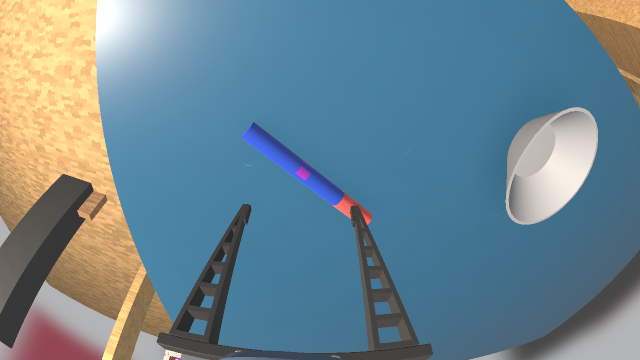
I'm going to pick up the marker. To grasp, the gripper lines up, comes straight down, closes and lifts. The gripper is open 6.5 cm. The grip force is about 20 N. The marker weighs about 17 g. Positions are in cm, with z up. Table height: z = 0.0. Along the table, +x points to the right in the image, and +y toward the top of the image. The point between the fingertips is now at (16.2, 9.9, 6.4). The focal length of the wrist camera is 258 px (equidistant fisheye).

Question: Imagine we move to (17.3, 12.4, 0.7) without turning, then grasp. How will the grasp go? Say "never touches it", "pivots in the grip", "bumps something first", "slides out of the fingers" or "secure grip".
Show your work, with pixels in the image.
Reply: Open fingertips: (275, 134) and (358, 135)
Their height above the table: 0.7 cm
Way in: a finger hits the marker at (267, 140).
Answer: bumps something first
